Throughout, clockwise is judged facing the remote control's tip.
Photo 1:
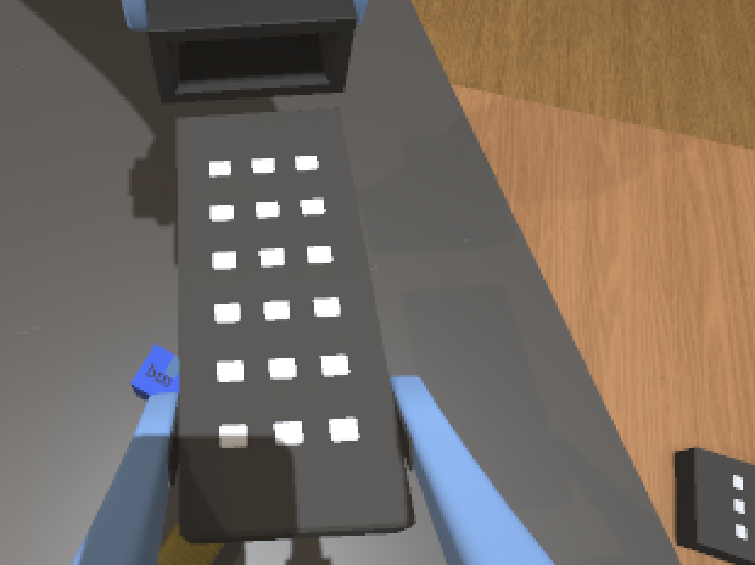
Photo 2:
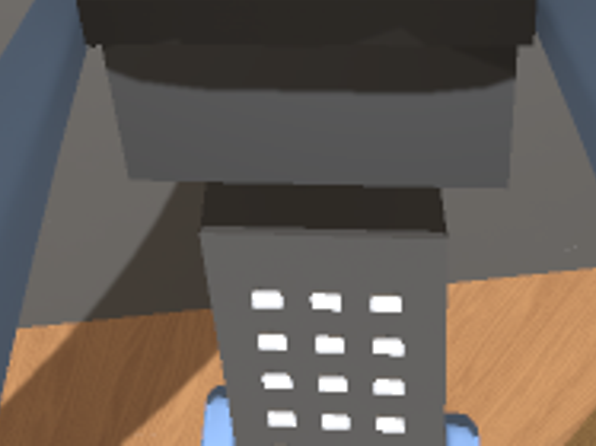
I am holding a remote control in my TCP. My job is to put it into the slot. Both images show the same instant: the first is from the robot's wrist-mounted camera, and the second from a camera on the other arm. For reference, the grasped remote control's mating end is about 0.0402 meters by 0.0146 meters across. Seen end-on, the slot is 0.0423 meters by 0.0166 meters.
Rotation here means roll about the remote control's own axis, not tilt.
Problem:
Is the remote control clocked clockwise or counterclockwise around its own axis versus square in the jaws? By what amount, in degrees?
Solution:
Counterclockwise, 3°

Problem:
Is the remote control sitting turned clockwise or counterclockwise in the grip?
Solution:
Counterclockwise

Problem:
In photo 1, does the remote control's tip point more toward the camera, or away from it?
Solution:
Away
